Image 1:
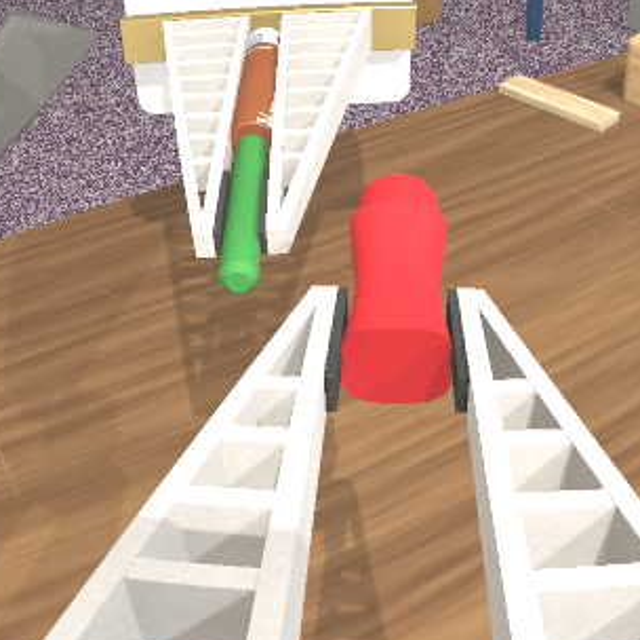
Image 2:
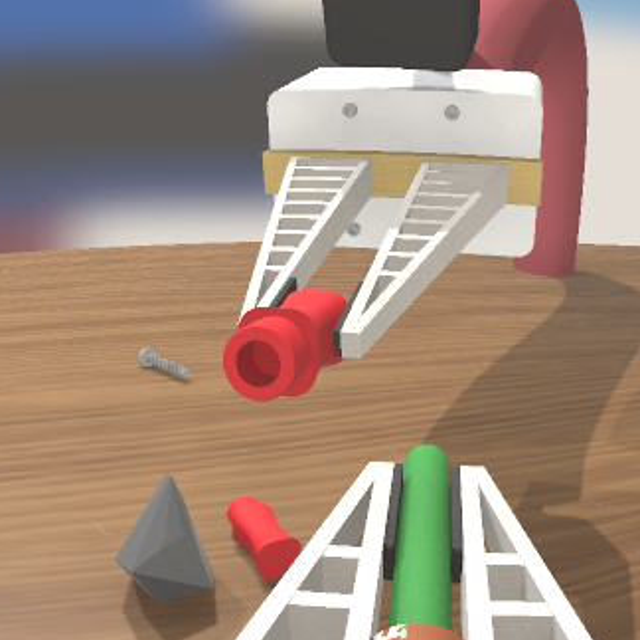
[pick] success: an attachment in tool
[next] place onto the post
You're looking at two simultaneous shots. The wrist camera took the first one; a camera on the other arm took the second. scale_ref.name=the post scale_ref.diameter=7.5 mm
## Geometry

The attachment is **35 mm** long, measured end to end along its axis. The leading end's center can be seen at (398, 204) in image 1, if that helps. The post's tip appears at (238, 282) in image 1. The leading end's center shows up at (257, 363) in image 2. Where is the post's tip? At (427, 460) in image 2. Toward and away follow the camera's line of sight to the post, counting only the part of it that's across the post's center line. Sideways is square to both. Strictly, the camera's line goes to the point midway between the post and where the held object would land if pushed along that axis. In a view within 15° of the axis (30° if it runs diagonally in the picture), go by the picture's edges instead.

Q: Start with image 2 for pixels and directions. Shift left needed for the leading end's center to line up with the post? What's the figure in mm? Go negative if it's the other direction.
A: -32.4
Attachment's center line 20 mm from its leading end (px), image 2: (293, 341)

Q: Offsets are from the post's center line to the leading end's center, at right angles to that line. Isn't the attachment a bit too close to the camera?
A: Yes
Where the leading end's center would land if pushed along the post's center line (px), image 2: (256, 366)
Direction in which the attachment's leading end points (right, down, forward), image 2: [-0.10, 0.24, -0.97]
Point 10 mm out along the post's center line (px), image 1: (235, 318)

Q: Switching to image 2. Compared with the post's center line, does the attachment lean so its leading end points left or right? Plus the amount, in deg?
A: 8° left
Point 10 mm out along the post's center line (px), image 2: (428, 436)
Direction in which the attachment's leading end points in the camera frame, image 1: [-0.03, -0.61, 0.79]

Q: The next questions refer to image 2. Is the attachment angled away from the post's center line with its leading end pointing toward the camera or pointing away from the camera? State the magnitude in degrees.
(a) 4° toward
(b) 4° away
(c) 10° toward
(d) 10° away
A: a

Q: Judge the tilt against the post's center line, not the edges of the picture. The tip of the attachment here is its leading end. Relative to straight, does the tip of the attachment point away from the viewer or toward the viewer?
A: toward
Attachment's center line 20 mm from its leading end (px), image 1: (397, 288)
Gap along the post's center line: 1.1 mm
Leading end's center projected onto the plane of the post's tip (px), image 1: (398, 200)

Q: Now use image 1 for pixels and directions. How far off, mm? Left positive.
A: -28.5 mm

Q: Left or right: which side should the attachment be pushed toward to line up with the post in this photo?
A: left
